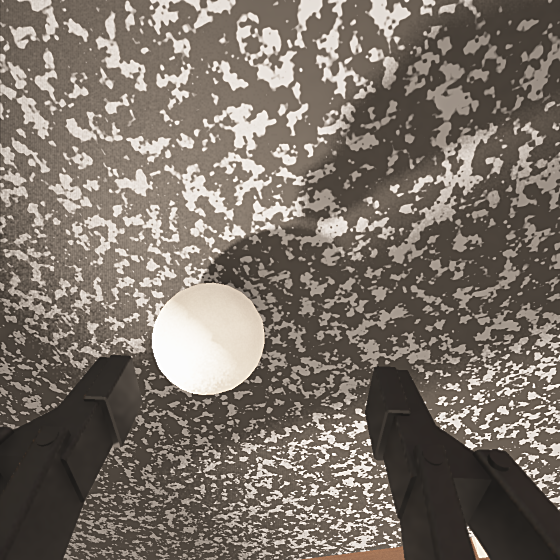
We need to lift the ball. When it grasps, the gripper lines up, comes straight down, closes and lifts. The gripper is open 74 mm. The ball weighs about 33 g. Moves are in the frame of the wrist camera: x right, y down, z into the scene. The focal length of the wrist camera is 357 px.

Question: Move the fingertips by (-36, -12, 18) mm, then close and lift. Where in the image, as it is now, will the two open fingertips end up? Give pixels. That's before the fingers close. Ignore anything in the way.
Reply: (62, 333) and (260, 341)

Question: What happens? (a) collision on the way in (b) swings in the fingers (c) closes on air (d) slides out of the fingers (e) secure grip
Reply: d
